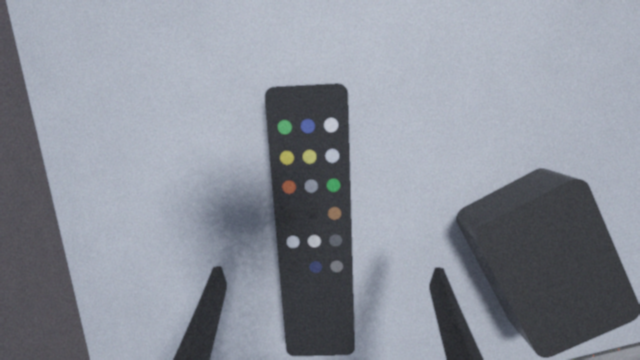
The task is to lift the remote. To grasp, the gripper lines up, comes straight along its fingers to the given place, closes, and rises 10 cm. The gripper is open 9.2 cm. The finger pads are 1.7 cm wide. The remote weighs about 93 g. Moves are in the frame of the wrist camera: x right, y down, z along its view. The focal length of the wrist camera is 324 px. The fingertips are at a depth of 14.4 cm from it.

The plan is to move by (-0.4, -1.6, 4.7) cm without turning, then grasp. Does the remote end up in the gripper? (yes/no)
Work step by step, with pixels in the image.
Open fingertips: (240, 225) and (396, 225)
Their height above the table: 0.7 cm
Way in: clear.
The fingers overlap it by 1.5 cm from their tips.
Width at the pads: 4.2 cm
Once gripped, the pads press on it head-on.
Weight: about 93 g
Center of mass: (314, 228)
The pads can hold that.
Answer: yes

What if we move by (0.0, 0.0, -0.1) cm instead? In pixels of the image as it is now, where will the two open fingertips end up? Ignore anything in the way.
(224, 275) and (432, 276)

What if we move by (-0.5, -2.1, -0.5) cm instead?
(209, 229) and (423, 229)

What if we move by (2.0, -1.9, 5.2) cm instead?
(282, 219) and (434, 219)
